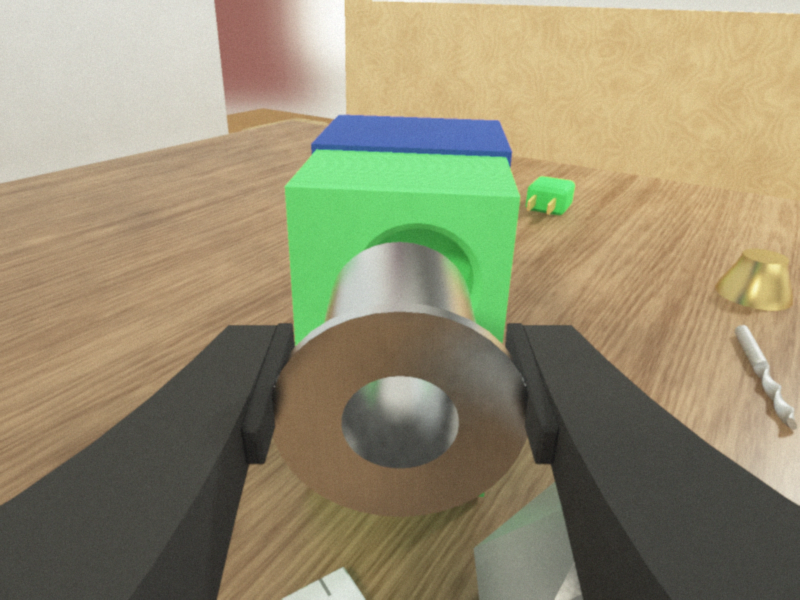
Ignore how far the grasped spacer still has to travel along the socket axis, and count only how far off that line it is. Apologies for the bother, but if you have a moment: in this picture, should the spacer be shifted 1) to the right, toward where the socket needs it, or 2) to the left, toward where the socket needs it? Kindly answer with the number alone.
1
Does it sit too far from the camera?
No.
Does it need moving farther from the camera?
Yes.
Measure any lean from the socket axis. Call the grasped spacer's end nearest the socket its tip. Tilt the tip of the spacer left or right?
Right
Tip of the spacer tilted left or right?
Left
